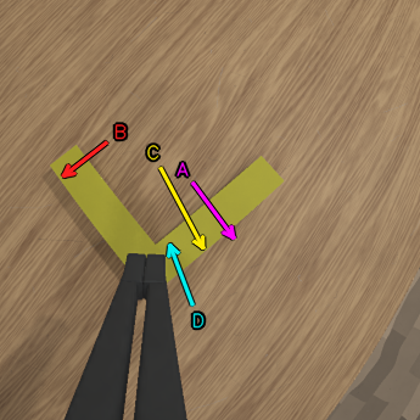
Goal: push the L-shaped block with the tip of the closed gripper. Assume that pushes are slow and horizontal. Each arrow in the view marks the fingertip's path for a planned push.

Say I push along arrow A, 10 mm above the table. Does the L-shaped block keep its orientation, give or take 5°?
No
